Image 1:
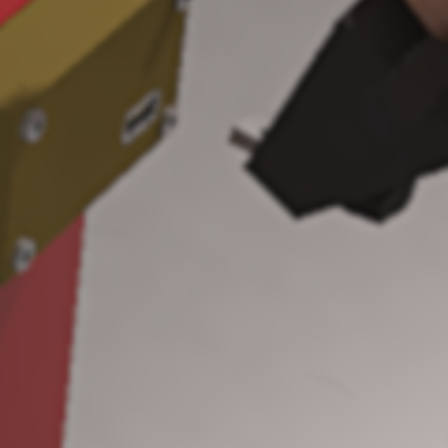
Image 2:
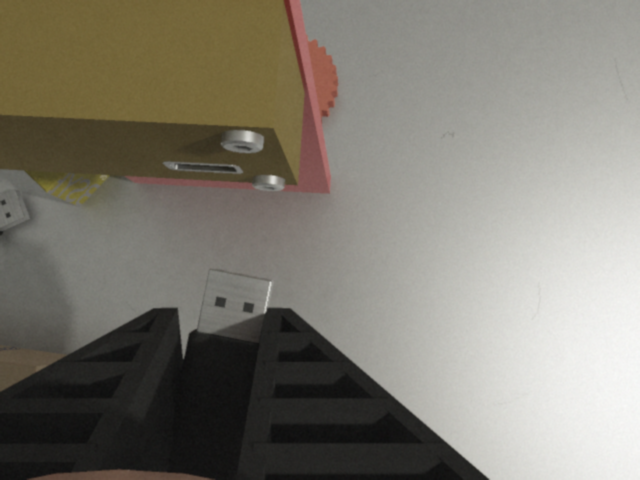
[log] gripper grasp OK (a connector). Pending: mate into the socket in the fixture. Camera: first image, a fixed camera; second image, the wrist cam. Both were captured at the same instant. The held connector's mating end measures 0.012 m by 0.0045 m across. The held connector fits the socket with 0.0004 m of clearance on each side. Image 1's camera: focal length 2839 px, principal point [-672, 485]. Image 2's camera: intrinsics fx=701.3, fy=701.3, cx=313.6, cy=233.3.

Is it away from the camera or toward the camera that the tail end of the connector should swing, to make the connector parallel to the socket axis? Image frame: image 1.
Away
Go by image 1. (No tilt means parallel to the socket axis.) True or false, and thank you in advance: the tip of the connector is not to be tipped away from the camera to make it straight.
True
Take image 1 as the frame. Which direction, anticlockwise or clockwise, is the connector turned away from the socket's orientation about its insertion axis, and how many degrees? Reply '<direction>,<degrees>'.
clockwise,3
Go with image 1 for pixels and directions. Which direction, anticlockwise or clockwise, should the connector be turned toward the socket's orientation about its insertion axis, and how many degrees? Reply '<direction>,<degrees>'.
anticlockwise,3
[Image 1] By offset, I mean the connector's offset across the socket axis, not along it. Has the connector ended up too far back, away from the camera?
Yes
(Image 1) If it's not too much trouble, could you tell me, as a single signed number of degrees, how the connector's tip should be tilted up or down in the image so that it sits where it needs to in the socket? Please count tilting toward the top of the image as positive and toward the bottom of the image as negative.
-8°
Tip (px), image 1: [245, 124]
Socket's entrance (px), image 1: [141, 116]
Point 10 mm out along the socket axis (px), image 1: [182, 130]
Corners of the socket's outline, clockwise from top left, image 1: [127, 119], [156, 93], [154, 113], [125, 139]
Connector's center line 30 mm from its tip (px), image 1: [363, 184]
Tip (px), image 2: [241, 274]
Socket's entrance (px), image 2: [203, 167]
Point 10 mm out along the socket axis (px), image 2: [198, 218]
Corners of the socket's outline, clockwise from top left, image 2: [167, 162], [233, 166], [238, 172], [174, 168]
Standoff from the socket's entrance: 20.1 mm
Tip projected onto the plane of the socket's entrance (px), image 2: [250, 169]
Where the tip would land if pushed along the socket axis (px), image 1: [162, 97]
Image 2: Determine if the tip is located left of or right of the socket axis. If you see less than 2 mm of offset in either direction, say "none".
Right
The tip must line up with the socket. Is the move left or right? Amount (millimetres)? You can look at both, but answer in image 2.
Left, 8.9 mm
